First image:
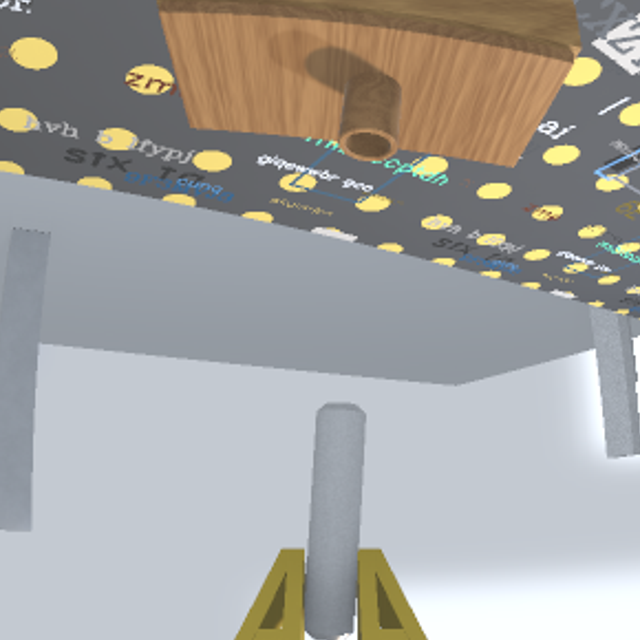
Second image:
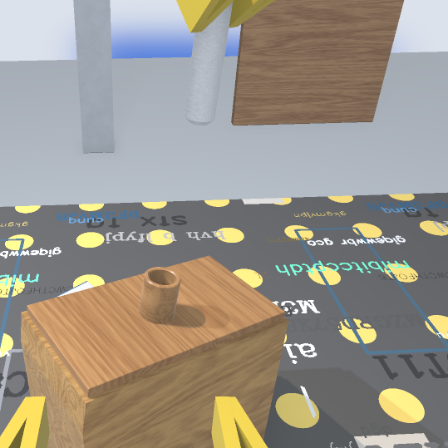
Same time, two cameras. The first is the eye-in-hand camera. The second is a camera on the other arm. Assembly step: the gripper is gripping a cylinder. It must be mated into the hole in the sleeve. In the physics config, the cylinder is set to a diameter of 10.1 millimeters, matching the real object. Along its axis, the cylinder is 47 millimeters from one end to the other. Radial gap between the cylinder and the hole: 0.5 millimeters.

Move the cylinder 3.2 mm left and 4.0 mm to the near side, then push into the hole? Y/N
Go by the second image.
No. That move goes the wrong way. Swing the cylinder's back end 2 degrees right, pivoting on its tip. Shift the cylinder 3.2 mm left and 4.0 mm to the far side. Then guide it straight in.
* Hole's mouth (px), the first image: [367, 146]
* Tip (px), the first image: [341, 405]
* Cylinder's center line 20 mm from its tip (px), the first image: [336, 503]
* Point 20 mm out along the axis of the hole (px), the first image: [360, 217]
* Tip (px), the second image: [199, 122]
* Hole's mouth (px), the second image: [162, 276]
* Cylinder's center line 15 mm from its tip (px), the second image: [205, 76]
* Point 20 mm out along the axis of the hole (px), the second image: [170, 232]
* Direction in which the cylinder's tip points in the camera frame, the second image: [-0.07, 0.87, 0.49]
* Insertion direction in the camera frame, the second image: [-0.11, 0.88, 0.47]
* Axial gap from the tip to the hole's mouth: 64.6 mm
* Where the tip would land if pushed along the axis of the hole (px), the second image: [169, 283]
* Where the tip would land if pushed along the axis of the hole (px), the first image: [370, 135]
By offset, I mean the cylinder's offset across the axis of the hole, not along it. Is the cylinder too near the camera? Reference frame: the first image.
Yes
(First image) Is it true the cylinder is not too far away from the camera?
Yes
